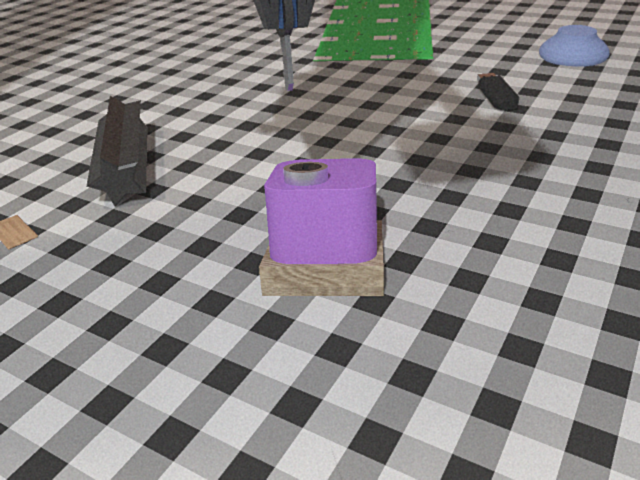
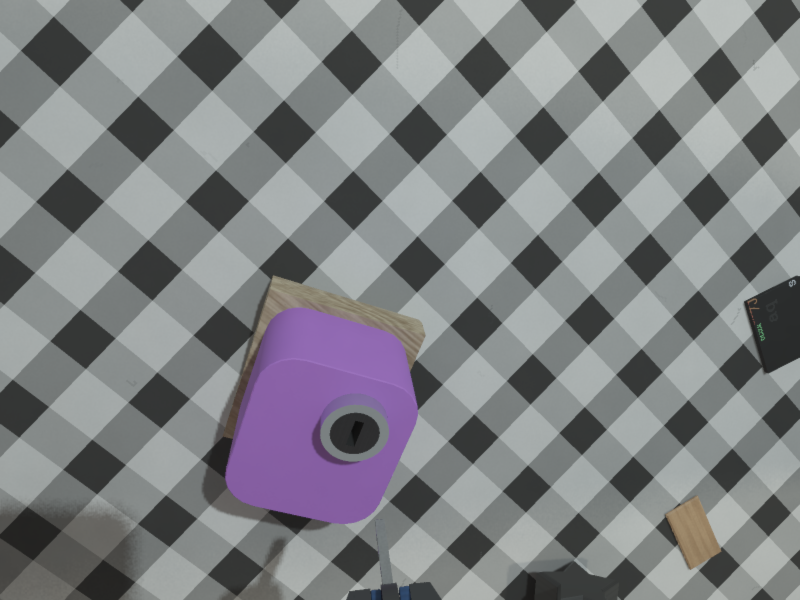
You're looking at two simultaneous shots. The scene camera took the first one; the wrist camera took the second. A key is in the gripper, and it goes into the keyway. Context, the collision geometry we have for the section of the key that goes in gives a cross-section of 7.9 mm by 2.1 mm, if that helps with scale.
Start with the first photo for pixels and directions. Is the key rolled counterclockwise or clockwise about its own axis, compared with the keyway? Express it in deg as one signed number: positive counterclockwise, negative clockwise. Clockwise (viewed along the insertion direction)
24

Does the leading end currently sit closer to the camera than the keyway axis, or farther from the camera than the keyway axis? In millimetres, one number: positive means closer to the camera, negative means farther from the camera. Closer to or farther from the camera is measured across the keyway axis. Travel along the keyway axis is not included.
-1.1

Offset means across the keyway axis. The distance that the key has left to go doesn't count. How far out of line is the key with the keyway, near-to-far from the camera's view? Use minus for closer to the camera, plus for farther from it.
+1.1 mm

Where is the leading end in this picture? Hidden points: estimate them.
[289, 90]

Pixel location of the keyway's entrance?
[305, 167]

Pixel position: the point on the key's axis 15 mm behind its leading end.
[286, 51]

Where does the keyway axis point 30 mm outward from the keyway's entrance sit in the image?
[301, 95]

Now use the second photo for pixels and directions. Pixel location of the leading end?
[379, 523]

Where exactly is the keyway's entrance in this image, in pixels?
[354, 433]

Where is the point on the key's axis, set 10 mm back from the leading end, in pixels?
[383, 556]

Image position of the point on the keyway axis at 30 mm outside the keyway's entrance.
[359, 510]

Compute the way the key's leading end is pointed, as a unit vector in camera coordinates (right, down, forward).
[-0.12, -0.41, 0.90]

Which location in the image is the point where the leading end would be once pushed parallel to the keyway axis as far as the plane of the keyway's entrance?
[371, 439]

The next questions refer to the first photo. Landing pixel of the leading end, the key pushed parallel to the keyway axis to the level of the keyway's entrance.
[293, 167]
